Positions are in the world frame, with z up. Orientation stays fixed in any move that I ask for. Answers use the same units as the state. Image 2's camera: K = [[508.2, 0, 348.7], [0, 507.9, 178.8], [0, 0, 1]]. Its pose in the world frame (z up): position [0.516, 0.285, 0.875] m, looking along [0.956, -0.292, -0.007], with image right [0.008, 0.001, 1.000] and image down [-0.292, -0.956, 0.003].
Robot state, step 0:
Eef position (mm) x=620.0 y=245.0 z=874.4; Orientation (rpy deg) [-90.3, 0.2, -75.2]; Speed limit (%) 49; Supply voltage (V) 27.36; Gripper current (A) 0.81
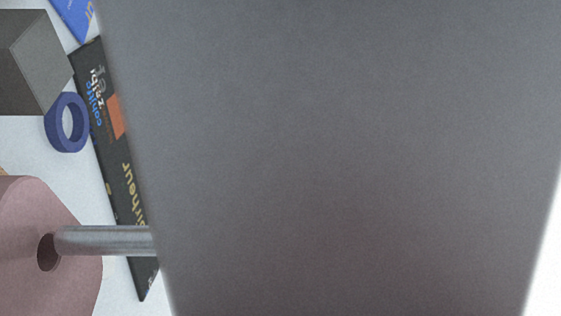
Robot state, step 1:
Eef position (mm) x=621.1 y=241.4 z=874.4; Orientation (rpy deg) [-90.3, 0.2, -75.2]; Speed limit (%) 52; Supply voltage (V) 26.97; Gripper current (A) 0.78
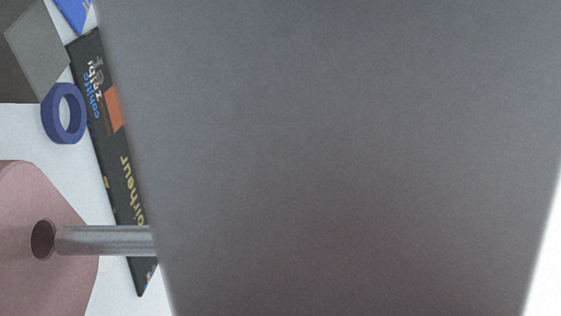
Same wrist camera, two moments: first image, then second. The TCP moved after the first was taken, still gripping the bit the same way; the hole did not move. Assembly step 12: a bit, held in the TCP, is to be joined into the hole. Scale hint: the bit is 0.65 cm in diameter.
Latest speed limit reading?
52%
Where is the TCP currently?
x=621.1 y=241.4 z=874.4
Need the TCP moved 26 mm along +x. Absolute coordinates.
x=647.1 y=241.4 z=874.4
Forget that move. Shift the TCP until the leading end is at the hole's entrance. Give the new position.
x=621.9 y=241.3 z=870.6
